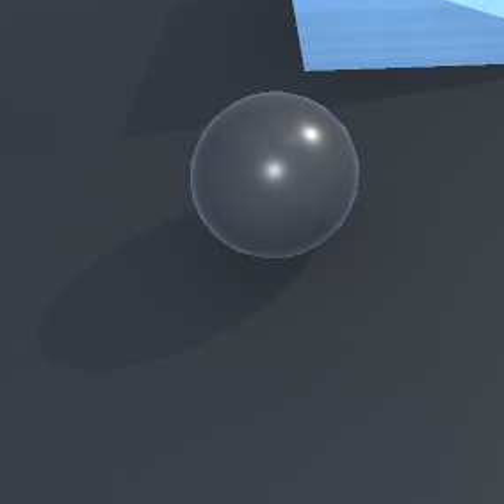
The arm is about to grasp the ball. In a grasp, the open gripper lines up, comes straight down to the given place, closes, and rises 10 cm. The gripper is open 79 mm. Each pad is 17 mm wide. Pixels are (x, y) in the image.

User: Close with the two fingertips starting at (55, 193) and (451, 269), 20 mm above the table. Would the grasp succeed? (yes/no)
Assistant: no
